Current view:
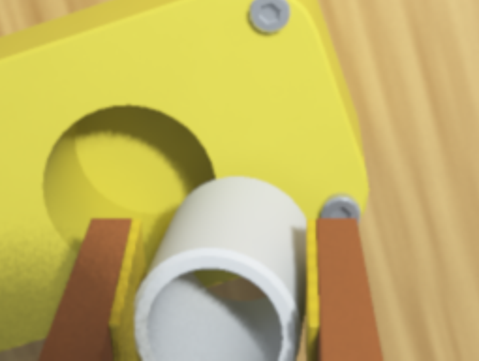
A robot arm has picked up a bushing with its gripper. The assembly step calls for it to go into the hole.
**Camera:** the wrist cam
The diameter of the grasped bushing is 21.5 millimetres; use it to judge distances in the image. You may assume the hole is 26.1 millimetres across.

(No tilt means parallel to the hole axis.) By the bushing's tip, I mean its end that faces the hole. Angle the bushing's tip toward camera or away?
away

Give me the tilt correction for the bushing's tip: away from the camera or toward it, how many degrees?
Away from the camera, 2°

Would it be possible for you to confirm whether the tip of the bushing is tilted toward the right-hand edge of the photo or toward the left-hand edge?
It is tilted toward the right-hand edge.

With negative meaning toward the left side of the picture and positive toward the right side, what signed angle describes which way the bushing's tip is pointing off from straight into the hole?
+4°

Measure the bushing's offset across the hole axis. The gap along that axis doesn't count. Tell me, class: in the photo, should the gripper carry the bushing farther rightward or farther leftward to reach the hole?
It should carry it farther leftward.

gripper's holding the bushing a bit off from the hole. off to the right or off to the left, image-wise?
to the right

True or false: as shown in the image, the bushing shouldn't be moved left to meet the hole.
False

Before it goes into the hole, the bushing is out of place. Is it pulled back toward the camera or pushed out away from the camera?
Pushed out
